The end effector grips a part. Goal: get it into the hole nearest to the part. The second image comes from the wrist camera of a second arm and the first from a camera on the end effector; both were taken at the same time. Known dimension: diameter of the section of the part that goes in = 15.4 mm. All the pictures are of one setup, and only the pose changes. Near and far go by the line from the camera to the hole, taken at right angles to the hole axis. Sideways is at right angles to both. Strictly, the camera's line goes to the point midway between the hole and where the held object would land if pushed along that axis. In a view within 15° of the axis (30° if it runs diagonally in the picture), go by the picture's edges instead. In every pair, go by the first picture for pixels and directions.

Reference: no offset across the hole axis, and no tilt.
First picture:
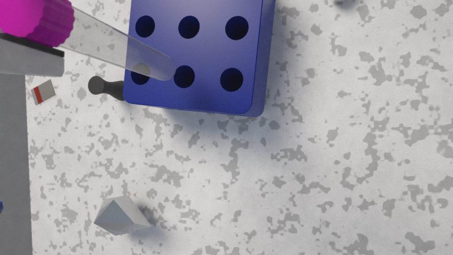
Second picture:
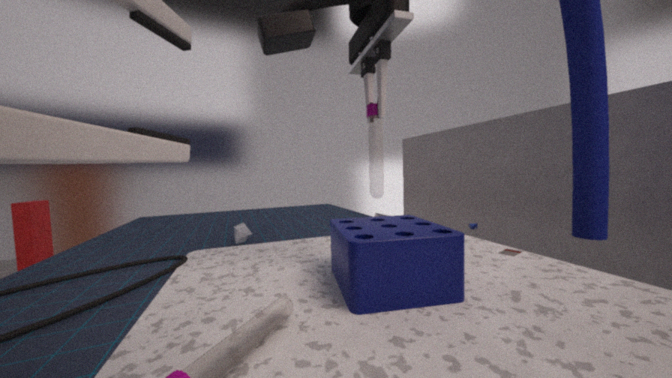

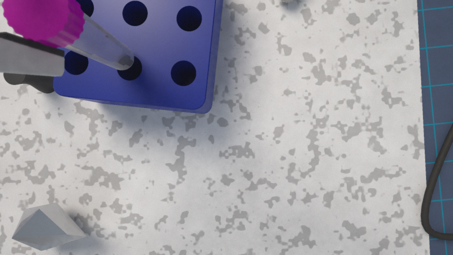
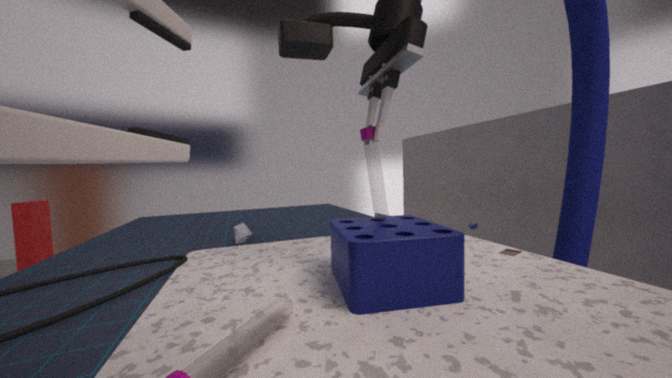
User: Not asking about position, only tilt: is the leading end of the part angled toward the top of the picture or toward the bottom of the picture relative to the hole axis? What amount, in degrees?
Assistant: Up, 1 deg

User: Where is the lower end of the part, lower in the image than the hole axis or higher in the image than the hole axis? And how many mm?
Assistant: Higher, 3 mm
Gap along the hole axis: 0 mm
